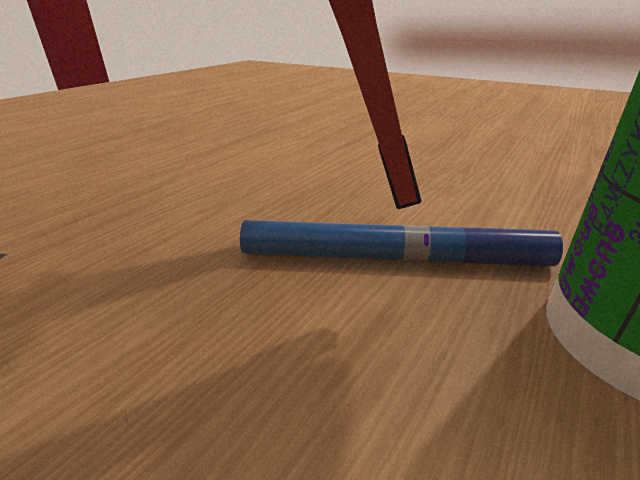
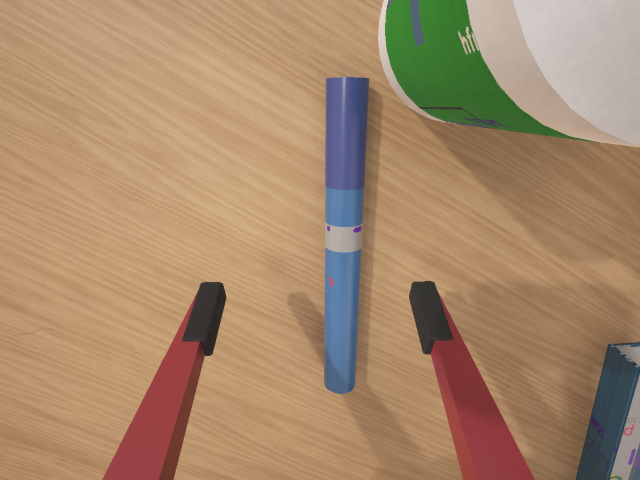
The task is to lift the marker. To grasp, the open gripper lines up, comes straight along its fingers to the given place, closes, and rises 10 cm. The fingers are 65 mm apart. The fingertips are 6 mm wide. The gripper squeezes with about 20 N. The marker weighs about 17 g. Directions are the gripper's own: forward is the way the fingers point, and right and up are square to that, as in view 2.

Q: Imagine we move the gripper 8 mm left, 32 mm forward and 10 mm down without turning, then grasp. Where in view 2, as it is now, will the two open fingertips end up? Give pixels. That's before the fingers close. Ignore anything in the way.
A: (225, 249) and (373, 248)

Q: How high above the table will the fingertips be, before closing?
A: 7 mm

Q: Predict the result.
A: It's held firmly, and lifts cleanly.

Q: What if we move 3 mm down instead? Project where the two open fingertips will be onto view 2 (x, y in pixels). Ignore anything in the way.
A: (227, 295) and (408, 294)

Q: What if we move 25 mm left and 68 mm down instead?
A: (196, 386) and (334, 385)
